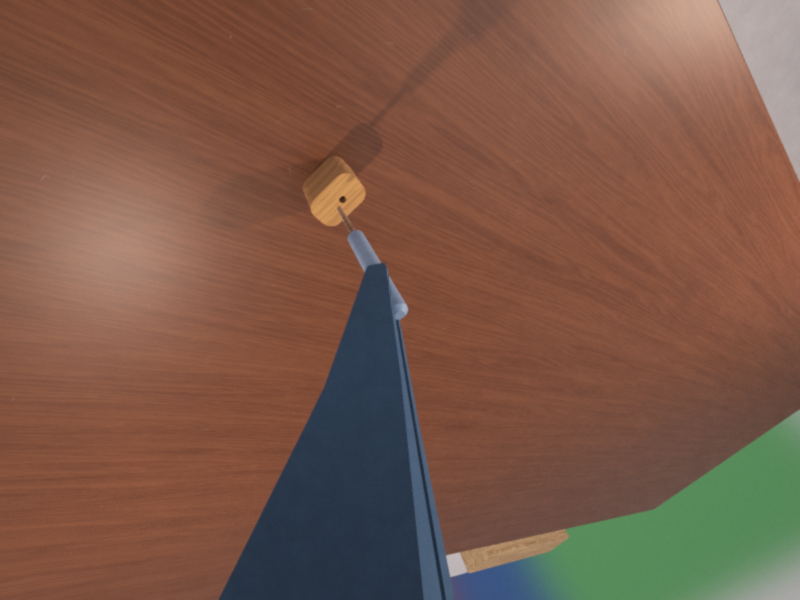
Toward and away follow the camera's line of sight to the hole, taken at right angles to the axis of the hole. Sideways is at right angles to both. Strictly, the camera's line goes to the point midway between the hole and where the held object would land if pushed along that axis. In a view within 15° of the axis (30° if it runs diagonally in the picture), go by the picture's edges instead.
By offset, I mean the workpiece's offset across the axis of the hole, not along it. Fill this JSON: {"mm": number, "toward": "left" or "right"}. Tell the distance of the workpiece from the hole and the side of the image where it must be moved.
{"mm": 3.8, "toward": "right"}

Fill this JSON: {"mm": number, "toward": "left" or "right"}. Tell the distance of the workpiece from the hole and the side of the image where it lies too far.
{"mm": 3.8, "toward": "left"}

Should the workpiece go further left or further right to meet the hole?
right

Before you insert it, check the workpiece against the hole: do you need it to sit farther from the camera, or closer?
Farther

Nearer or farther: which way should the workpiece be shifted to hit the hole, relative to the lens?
Farther

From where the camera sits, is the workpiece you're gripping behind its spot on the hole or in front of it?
In front
